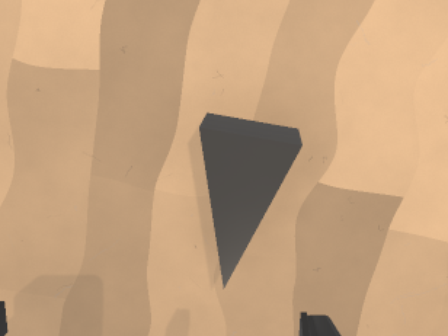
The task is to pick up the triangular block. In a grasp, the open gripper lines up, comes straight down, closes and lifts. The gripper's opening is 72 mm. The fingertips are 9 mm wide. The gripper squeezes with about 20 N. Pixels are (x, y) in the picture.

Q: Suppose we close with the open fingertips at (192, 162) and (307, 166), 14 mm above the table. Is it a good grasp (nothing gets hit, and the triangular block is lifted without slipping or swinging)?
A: Yes
